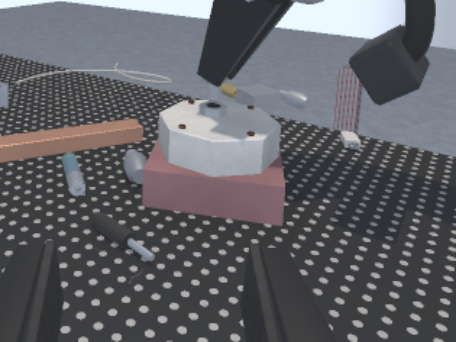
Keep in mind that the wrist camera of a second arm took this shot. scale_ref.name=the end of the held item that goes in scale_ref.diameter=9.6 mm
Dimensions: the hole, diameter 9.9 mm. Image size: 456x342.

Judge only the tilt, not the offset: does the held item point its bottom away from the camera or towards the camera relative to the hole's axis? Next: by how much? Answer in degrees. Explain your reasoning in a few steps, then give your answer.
If it were straight, the held item would be seen about 72° from end-on
It's seen about 72° from end-on
Its top leans 72 - 72 = 0°
Answer: 0 deg
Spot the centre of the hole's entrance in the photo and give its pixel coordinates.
(213, 105)
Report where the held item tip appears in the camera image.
(213, 100)
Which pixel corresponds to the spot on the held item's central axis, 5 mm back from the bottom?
(213, 93)
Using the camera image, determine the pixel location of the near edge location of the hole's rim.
(213, 107)
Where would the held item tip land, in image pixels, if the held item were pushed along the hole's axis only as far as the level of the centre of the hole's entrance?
(213, 105)
